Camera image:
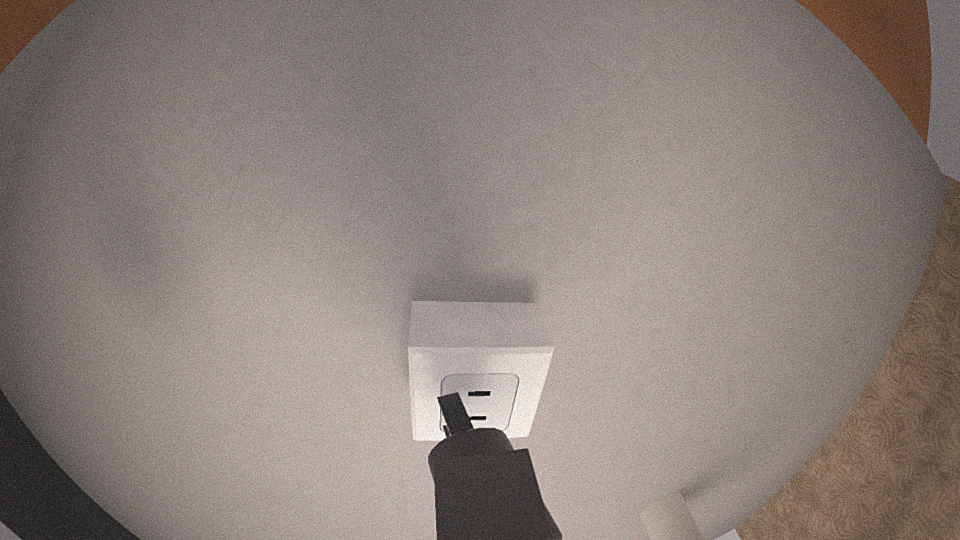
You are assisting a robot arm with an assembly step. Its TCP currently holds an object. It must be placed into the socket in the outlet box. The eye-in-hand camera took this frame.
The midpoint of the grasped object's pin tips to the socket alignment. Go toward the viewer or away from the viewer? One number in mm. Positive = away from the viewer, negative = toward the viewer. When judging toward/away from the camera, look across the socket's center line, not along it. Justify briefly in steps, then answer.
Tip at [449, 410], socket at [477, 406]
Gap along the axis ≈ 8.2 mm
Pushed straight in, it lands at [448, 390]
Its miss has a component of 18.6 px toward the viewer
Scale that way ≈ 2.03 px/mm
Offset = 18.6 / 2.03 = 9.2 mm
So: 9.2
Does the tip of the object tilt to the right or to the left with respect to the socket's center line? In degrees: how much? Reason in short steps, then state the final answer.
Tip at [449, 410]
10 mm back along its center line: [459, 434]
If it were straight, that would be at [451, 436]
The difference has a component of 7.7 px to the right
At about 3.59 px/mm, that's 7.7 / 3.59 = 2.1 mm
Its back end leans asin(2.1 / 10) = 12° that way, so its tip points to the left
So: left, 12°
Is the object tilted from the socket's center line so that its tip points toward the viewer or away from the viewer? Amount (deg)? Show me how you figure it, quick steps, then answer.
Tip at [449, 410]
10 mm back along its center line: [459, 434]
If it were straight, that would be at [451, 436]
The difference has a component of 1.0 px toward the viewer
At about 2.06 px/mm, that's 1.0 / 2.06 = 0.5 mm
Its back end leans asin(0.5 / 10) = 3° that way, so its tip points away from the viewer
So: away, 3°
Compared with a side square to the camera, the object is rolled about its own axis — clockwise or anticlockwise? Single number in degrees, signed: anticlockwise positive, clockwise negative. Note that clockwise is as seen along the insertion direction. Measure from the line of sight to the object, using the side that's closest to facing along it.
-8
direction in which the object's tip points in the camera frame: [-0.32, -0.40, 0.86]
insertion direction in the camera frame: [-0.12, -0.47, 0.87]
